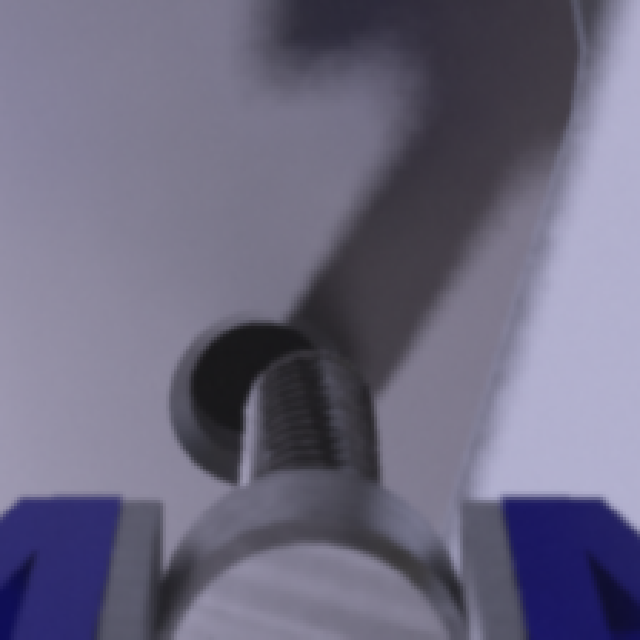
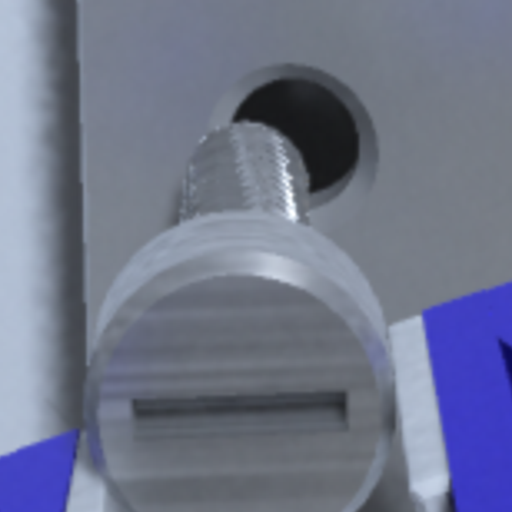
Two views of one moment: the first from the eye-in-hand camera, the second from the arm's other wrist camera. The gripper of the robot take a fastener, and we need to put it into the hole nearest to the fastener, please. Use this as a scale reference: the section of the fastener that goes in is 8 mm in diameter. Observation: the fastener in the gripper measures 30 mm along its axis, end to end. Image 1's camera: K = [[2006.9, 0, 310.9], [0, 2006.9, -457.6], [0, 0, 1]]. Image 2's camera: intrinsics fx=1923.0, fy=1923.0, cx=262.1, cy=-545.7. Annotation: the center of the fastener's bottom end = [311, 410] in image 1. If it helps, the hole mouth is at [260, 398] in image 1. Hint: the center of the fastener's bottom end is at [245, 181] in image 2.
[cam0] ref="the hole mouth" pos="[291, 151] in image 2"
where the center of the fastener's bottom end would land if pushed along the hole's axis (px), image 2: [249, 167]
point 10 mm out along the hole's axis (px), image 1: [273, 481]
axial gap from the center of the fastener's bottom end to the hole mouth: 2.3 mm
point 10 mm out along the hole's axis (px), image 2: [274, 209]
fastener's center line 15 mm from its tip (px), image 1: [311, 532]
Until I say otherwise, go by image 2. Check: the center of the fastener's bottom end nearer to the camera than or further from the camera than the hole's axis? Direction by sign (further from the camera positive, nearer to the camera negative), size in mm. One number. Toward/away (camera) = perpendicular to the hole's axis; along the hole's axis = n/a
1.9
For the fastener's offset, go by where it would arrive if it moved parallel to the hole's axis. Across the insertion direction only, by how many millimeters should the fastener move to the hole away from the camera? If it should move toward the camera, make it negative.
-1.9 mm
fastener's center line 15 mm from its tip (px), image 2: [242, 282]
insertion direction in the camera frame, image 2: [0.11, 0.01, 0.99]
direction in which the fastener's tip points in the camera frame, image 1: [0.00, 0.00, 1.00]
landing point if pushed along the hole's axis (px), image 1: [307, 392]
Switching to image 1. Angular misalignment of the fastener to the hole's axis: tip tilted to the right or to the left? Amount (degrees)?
5 degrees right
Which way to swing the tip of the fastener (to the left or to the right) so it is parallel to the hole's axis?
left
